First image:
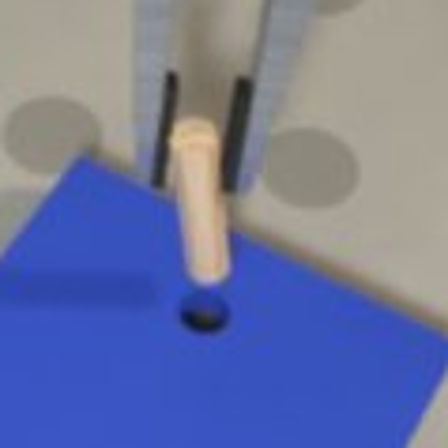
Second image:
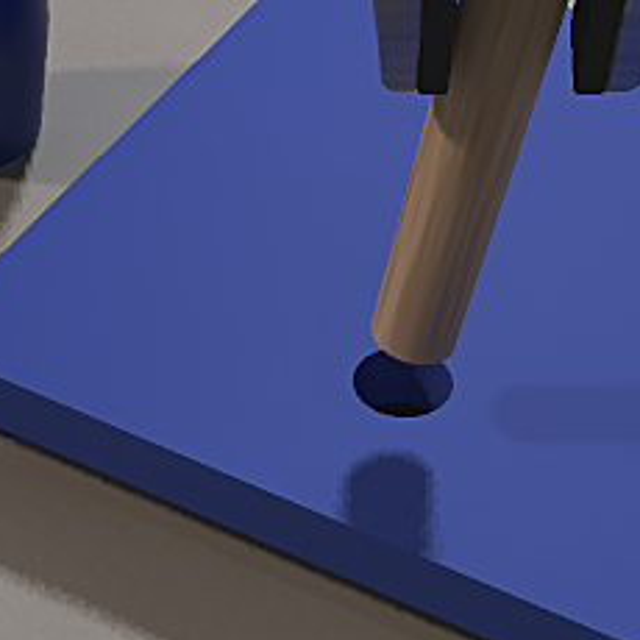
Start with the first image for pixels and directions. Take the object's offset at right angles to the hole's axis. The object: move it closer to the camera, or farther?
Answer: Closer
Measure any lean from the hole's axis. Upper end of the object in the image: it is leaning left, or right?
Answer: left
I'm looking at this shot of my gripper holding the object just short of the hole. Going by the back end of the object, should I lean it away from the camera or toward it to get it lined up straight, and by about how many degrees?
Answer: Away from the camera, 2.4°
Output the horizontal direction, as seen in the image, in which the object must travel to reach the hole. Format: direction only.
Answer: right
